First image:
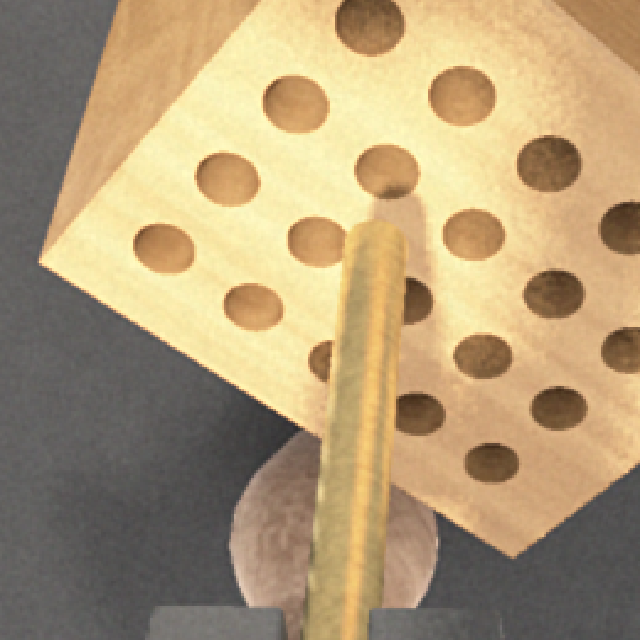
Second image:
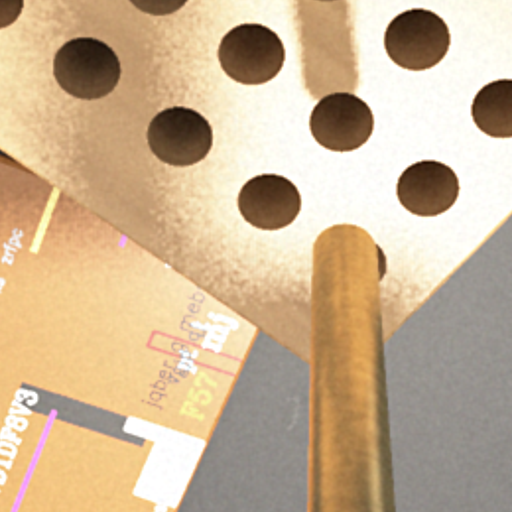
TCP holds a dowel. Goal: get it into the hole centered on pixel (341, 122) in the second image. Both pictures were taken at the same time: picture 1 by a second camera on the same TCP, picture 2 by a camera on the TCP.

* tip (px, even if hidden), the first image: (376, 241)
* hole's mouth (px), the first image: (387, 172)
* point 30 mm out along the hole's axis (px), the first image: (369, 375)
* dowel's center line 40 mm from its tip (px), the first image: (345, 574)
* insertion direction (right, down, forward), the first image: [0.02, -0.74, 0.68]
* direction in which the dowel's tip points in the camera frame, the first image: [0.02, -0.74, 0.68]
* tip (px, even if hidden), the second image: (344, 248)
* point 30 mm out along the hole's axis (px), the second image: (346, 282)
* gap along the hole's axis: 17.0 mm
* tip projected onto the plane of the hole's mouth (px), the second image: (342, 163)
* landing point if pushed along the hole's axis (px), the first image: (386, 133)
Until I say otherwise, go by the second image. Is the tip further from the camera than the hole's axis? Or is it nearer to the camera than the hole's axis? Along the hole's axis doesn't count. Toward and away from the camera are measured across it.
further
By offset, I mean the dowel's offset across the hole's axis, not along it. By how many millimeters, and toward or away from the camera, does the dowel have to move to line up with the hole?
4.2 mm toward the camera.
